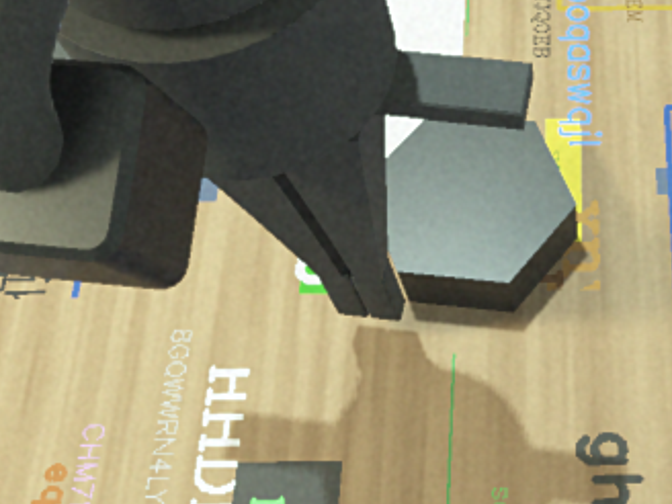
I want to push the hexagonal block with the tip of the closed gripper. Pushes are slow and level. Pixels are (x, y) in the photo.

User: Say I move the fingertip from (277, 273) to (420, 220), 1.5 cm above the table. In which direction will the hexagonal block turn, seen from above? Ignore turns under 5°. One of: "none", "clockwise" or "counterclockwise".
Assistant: none
